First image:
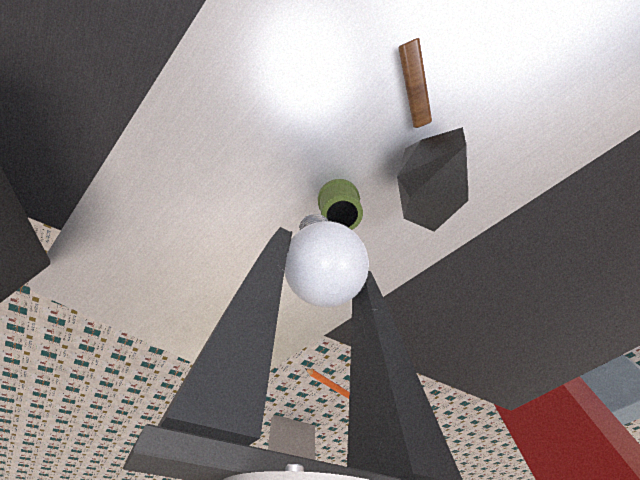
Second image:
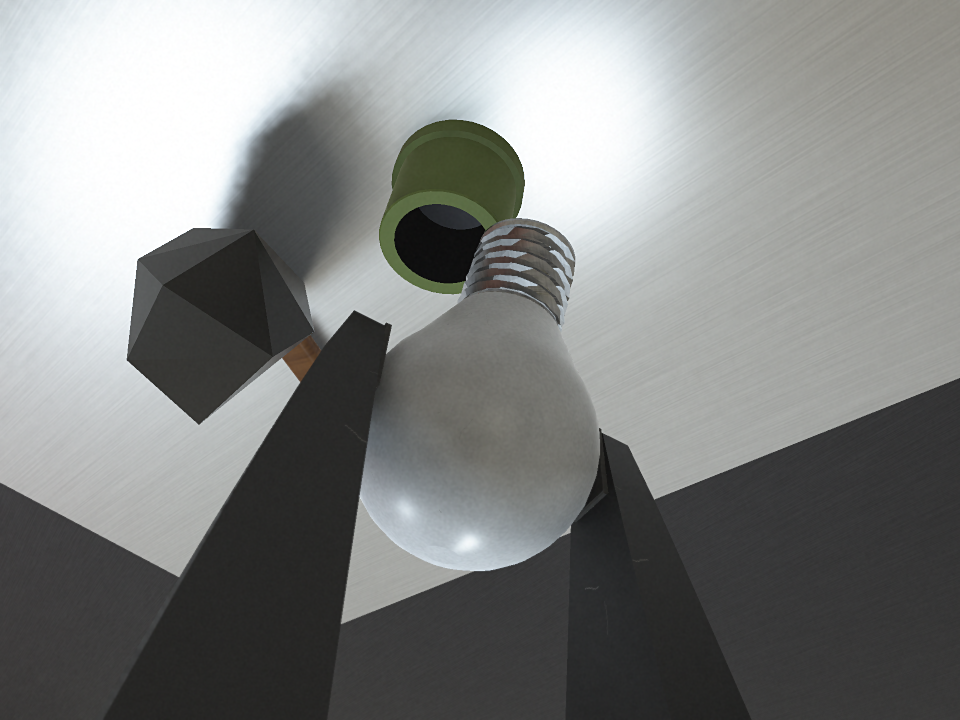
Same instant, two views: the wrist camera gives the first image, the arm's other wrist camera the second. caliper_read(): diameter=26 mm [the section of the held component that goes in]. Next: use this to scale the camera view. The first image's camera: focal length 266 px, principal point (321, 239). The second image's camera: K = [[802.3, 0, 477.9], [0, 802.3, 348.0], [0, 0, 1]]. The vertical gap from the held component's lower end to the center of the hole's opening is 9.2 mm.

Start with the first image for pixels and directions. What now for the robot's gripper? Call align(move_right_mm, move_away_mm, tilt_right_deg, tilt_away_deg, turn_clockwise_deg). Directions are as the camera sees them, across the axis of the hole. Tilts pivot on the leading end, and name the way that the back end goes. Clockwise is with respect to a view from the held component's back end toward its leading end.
align(24.3, -3.1, -7, 6, 0)

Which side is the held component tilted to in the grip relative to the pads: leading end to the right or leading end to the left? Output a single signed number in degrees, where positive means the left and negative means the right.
+3

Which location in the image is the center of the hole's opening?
(342, 215)

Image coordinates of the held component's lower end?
(314, 227)

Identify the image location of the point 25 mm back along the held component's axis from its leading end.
(318, 241)

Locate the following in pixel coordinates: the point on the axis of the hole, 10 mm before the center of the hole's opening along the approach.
(343, 221)

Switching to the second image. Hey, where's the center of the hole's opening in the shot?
(442, 245)

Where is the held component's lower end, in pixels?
(527, 253)

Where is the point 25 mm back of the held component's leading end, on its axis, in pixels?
(506, 327)

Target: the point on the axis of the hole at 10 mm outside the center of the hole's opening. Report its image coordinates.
(436, 268)

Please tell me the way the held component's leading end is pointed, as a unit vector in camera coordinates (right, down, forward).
[0.23, -0.76, 0.60]

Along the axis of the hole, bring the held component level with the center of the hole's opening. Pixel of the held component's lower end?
(530, 232)

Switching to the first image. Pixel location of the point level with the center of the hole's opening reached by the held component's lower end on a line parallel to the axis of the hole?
(314, 222)

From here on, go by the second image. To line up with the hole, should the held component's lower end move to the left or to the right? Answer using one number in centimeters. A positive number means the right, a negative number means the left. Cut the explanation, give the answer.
-2.2

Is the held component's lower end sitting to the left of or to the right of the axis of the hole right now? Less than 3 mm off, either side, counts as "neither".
right
